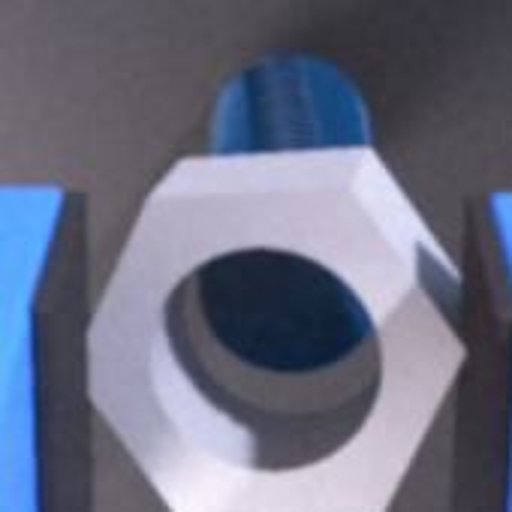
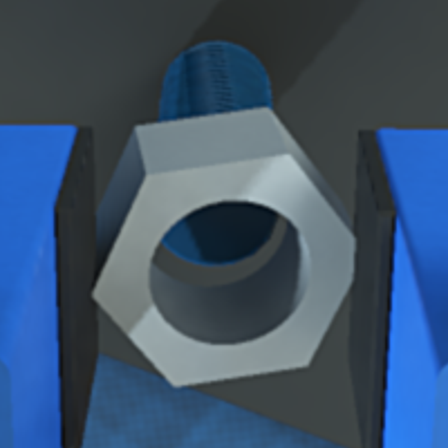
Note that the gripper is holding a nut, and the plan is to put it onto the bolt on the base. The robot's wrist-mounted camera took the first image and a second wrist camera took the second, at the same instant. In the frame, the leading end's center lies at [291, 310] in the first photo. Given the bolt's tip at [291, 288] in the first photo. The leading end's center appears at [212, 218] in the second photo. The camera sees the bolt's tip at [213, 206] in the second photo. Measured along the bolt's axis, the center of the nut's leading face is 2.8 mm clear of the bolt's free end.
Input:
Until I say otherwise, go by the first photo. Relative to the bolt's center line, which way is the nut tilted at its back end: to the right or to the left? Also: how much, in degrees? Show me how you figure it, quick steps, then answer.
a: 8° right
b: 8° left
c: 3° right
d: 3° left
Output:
Leading end at [291, 310]
10 mm back along its center line: [260, 371]
If it were straight, that would be at [291, 388]
The difference has a component of 31.6 px to the left
At about 22.04 px/mm, that's 31.6 / 22.04 = 1.4 mm
Its back end leans asin(1.4 / 10) = 8° that way, so its leading end points to the right
Final answer: b
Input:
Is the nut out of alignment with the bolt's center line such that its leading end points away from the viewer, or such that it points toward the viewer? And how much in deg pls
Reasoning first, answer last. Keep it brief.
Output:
Leading end at [291, 310]
10 mm back along its center line: [260, 371]
If it were straight, that would be at [291, 388]
The difference has a component of 16.5 px toward the viewer
At about 20.33 px/mm, that's 16.5 / 20.33 = 0.8 mm
Its back end leans asin(0.8 / 10) = 5° that way, so its leading end points away from the viewer
Final answer: Away, 5°
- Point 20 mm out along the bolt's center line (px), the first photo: [292, 452]
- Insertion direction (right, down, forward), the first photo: [0.02, -0.38, 0.93]
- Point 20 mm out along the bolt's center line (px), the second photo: [209, 323]
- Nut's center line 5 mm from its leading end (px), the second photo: [222, 250]
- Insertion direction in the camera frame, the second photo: [0.02, -0.38, 0.93]
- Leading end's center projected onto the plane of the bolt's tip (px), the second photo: [213, 205]
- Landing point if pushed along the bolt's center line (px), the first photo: [291, 290]
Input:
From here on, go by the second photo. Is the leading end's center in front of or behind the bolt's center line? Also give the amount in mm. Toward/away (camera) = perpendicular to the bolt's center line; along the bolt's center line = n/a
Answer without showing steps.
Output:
In front, 0.1 mm
